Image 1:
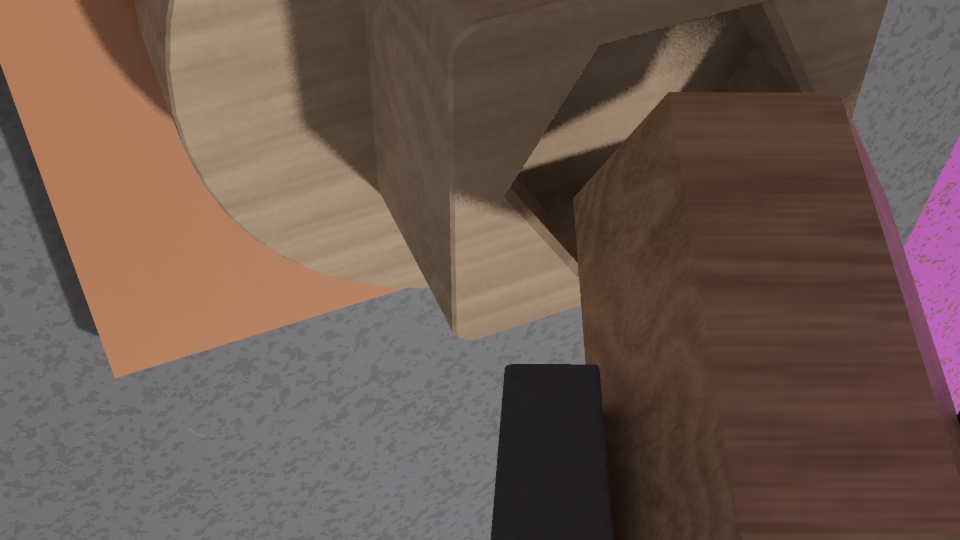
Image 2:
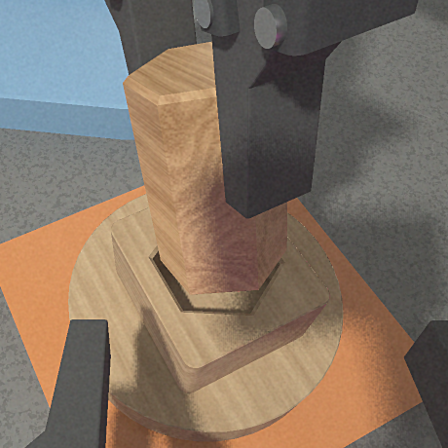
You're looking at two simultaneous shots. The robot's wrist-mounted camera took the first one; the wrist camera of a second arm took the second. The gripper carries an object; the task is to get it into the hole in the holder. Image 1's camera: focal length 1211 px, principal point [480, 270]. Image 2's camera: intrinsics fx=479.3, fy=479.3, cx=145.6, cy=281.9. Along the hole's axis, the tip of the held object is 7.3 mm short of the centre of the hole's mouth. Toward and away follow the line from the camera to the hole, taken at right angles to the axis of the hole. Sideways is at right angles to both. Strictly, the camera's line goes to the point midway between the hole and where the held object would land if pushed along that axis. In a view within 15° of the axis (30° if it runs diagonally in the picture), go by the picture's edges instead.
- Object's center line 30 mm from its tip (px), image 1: [775, 423]
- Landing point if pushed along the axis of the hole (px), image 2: [219, 271]

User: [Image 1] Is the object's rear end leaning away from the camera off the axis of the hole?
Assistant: No
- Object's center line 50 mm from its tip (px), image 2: [202, 66]
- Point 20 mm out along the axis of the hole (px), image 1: [766, 275]
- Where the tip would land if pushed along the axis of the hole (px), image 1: [694, 148]
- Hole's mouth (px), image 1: [667, 148]

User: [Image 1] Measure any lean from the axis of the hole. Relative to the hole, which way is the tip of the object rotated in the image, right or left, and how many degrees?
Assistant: Right, 18.9 degrees

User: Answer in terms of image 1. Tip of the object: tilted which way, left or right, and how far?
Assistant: 18.9° to the right
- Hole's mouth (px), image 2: [216, 259]
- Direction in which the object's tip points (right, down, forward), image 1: [0.00, -0.74, 0.67]
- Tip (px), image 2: [222, 258]
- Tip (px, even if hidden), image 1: [728, 190]
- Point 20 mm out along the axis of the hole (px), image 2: [226, 219]
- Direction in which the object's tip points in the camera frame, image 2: [0.18, 0.73, 0.66]

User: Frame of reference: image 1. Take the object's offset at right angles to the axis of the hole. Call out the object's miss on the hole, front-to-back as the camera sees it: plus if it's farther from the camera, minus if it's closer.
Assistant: +3 mm

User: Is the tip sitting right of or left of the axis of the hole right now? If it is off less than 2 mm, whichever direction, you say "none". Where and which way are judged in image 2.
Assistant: none
